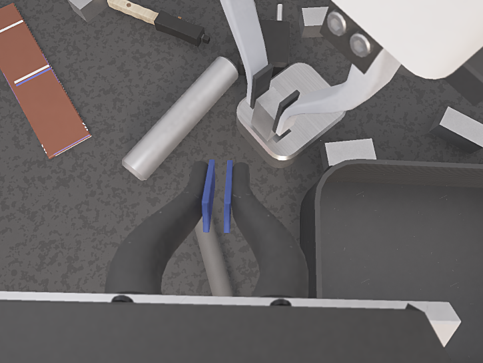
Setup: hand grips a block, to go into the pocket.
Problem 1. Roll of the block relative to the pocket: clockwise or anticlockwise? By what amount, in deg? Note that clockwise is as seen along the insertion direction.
Anticlockwise, 1°
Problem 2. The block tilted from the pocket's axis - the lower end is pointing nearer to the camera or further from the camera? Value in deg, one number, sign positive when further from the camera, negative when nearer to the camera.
2
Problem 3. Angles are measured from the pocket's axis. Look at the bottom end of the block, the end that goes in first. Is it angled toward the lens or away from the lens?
away
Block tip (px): x=266, y=126
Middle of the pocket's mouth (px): x=275, y=127
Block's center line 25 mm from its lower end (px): x=272, y=107
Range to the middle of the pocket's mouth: 19.2 cm
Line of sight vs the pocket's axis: 26°
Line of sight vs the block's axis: 24°
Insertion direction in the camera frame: [-0.02, 0.25, 0.97]
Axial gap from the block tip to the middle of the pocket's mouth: 2.1 mm
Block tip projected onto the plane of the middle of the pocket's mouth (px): x=265, y=127
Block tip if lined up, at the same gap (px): x=275, y=126
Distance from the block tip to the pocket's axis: 5.7 mm
